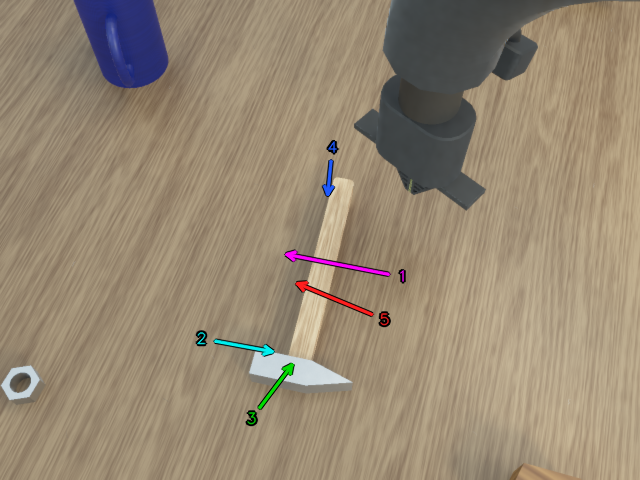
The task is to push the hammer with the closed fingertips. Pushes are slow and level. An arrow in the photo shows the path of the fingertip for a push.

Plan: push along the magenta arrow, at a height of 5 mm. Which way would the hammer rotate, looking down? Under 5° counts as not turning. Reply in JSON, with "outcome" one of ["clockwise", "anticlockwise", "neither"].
{"outcome": "anticlockwise"}
